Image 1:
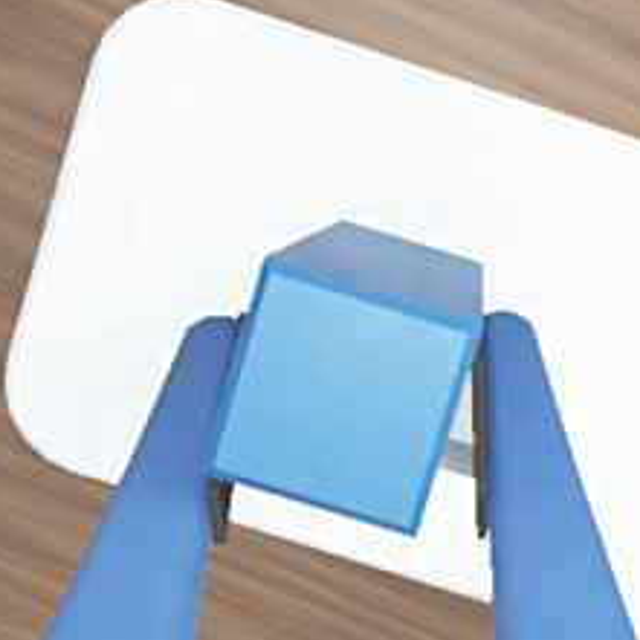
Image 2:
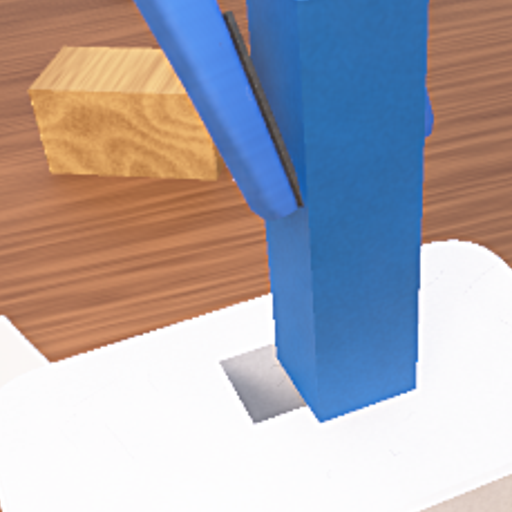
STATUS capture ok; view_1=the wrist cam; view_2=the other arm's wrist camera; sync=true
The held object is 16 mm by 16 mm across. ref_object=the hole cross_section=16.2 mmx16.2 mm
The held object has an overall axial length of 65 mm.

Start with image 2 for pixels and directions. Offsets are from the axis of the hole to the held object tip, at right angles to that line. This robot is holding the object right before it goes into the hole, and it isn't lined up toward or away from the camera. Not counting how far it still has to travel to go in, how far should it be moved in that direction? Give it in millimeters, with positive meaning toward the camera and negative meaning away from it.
-5 mm
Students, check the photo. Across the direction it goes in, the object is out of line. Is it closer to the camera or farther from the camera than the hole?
Closer
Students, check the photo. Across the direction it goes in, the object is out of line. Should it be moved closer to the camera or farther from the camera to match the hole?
Farther
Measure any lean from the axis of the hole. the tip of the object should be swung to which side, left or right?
right
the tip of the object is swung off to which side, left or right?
left
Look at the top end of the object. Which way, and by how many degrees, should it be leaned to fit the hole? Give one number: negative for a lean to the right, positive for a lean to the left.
+2°
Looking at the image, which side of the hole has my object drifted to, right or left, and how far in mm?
Right, 9 mm
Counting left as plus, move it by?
9 mm
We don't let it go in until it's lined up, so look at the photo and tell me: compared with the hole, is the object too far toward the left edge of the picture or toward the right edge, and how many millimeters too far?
Toward the right edge, 9 mm
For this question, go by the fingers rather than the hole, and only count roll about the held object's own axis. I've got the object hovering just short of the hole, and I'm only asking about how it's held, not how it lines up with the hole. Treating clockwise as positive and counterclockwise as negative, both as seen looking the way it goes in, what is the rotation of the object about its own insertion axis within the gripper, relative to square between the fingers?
18°
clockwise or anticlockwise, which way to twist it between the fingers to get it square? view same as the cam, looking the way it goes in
anticlockwise
